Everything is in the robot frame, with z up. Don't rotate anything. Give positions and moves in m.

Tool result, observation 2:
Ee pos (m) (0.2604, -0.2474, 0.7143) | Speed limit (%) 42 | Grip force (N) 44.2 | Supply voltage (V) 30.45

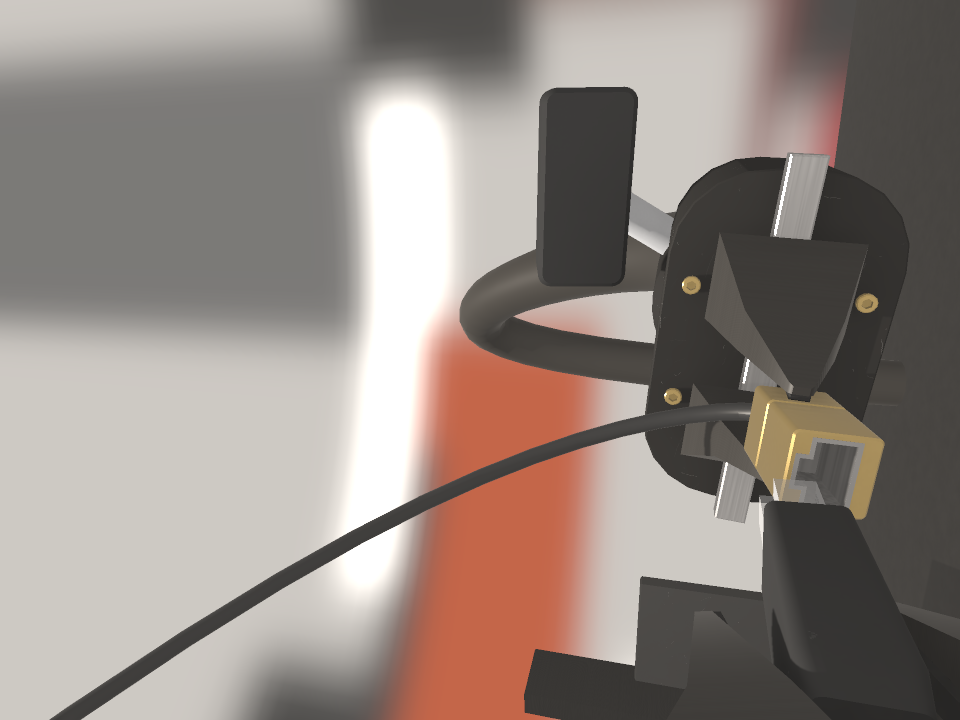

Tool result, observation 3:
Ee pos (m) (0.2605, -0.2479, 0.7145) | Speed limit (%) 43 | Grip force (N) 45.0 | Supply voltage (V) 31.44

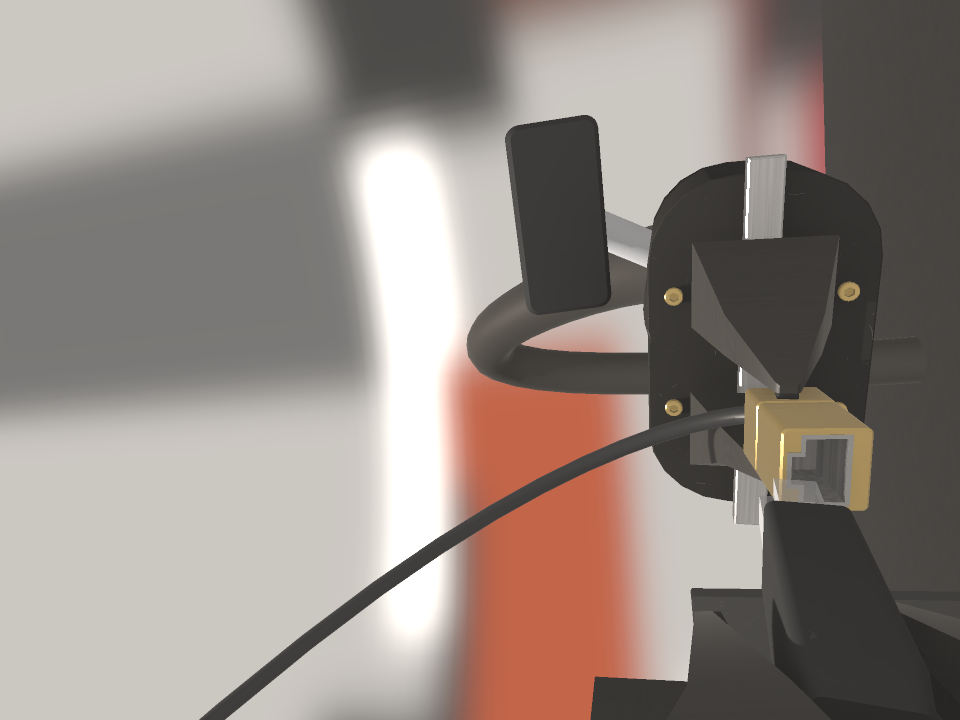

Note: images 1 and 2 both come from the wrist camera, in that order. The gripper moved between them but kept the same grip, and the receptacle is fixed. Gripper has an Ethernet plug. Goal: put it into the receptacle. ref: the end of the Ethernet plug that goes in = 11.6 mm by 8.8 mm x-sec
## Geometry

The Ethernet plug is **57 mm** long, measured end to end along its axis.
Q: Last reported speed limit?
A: 43%
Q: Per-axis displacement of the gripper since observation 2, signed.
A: (0.0001, -0.0005, 0.0002)
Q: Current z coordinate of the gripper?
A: 0.7145
